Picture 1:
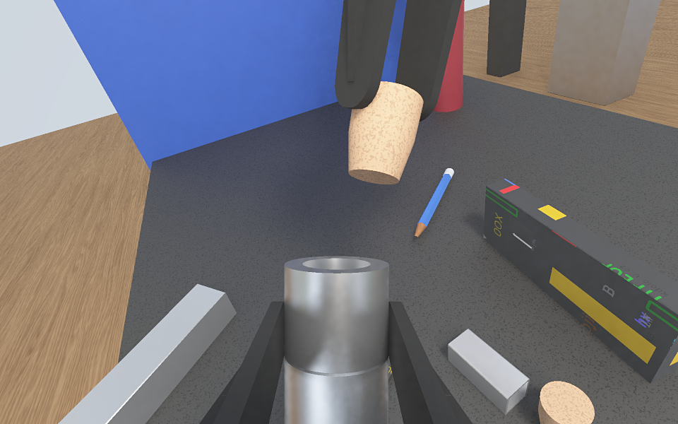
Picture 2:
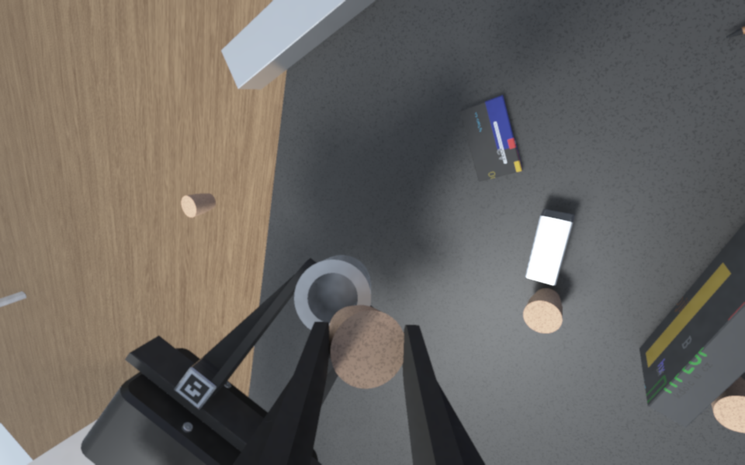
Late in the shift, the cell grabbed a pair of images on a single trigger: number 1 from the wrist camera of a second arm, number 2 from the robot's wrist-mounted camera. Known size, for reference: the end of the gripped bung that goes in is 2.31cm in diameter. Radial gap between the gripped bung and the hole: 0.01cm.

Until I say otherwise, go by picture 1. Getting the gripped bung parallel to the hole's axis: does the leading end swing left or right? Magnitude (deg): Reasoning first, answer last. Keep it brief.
Leading end at (373, 177)
20 mm back along its center line: (383, 122)
If it were straight, that would be at (373, 118)
The difference has a component of 10.7 px right
At about 2.9 px/mm, that's 10.7 / 2.9 = 3.7 mm
Its rear end leans asin(3.7 / 20) = 11° that way, so its leading end points left
Answer: right, 11°

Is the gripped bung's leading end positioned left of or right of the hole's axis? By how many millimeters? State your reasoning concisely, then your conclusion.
Leading end at (373, 177), hole at (336, 263)
Gap along the axis ≈ 29.6 mm
Pushed straight in, it lands at (373, 263)
Its miss has a component of 36.5 px right
Scale that way ≈ 2.91 px/mm
Offset = 36.5 / 2.91 = 12.5 mm
Answer: right, 12.5 mm

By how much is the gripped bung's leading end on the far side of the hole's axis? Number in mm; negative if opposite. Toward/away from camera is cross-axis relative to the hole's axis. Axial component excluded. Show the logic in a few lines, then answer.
Leading end at (373, 177), hole at (336, 263)
Gap along the axis ≈ 29.6 mm
Pushed straight in, it lands at (373, 263)
Its miss has a component of 0.5 px away from the camera
Scale that way ≈ 0.47 px/mm
Offset = 0.5 / 0.47 = 1.1 mm
Answer: 1.1

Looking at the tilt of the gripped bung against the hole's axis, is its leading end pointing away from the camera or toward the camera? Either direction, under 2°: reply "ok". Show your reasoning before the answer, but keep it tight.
If it were straight, the gripped bung would be seen about 95° from end-on
It's seen about 104° from end-on
Its rear end leans 104 - 95 = 9° away from the camera, so its leading end points toward the camera
Answer: toward
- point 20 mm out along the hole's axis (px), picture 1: (336, 205)
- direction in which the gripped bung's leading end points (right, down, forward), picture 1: [-0.19, 0.97, -0.13]
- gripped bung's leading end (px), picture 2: (351, 328)
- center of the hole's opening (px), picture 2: (332, 298)
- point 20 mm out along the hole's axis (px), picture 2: (328, 305)
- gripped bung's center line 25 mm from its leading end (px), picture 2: (366, 346)
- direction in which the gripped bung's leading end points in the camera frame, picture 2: [-0.25, 0.01, 0.97]
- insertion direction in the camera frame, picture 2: [-0.01, 0.02, 1.00]
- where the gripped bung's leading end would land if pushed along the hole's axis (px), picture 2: (354, 314)
